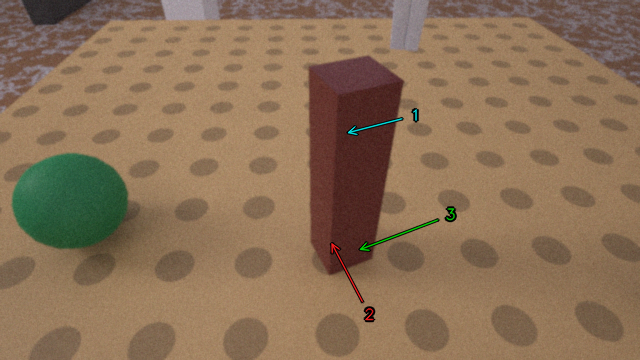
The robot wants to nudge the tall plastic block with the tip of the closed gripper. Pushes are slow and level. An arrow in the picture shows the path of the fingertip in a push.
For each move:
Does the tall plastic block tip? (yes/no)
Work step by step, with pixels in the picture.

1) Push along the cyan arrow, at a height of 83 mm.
Center of mass: (346, 180)
Path: (401, 118) to (348, 132)
The push is 83 mm up, and the edge of the base is 14 mm past the center of mass.
Tipping takes table friction over about 0.2, and most tables have more.
Answer: yes
